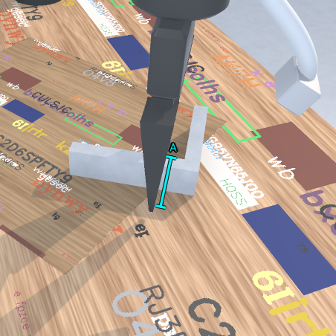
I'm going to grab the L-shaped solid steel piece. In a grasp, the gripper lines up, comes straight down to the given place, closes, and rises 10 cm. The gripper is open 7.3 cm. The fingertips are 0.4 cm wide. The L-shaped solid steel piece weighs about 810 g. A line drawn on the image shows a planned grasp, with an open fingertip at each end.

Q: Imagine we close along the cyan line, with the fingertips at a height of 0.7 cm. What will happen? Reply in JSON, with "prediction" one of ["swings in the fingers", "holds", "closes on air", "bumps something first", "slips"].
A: {"prediction": "holds"}
